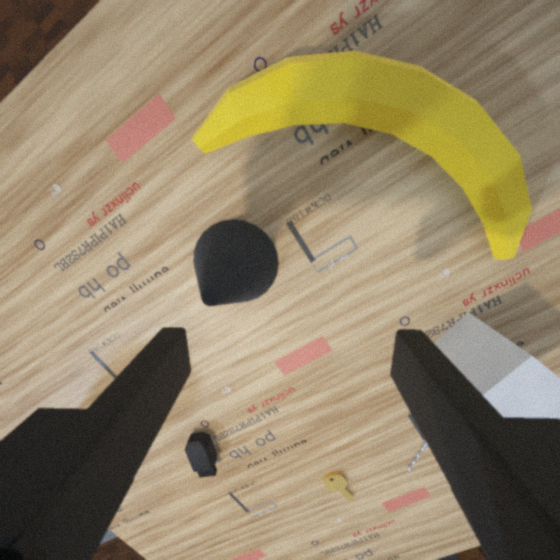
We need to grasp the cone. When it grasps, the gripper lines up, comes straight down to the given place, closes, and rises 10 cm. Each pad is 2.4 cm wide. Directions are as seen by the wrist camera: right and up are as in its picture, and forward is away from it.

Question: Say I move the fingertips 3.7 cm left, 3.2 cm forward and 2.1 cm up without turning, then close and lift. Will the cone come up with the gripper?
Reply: Yes
